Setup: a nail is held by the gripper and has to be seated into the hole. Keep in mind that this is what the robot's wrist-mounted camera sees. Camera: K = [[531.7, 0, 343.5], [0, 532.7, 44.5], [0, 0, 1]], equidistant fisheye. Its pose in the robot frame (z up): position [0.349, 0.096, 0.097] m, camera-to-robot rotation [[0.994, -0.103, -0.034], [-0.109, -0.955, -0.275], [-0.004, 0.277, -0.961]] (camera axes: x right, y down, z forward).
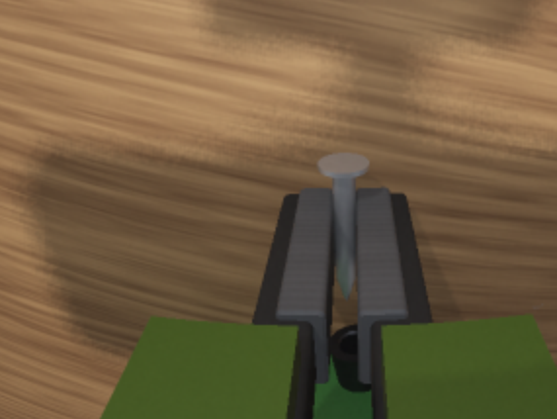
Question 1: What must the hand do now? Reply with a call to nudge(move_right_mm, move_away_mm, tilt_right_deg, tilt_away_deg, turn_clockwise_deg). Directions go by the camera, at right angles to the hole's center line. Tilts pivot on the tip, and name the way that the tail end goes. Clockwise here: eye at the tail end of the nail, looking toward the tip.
nudge(-0.5, -2.9, -8, -4, 0)
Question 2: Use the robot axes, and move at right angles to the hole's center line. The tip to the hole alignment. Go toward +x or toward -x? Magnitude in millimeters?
0 mm
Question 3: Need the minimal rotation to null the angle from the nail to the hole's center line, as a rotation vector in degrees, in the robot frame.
[5, 0, 8]
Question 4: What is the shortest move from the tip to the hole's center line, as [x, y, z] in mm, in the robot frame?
[0.0, 0.0, 3.0]
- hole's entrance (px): (354, 342)
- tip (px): (346, 299)
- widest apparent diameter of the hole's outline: 29 px
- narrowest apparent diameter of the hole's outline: 20 px
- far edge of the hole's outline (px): (351, 332)
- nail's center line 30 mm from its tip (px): (343, 174)
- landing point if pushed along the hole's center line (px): (354, 332)
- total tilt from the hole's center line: 9 deg
